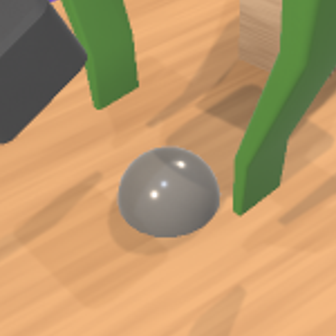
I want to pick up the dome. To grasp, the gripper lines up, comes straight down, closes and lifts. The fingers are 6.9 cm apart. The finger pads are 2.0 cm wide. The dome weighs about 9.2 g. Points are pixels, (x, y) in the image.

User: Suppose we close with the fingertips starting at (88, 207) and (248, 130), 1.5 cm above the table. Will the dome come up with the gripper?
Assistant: No
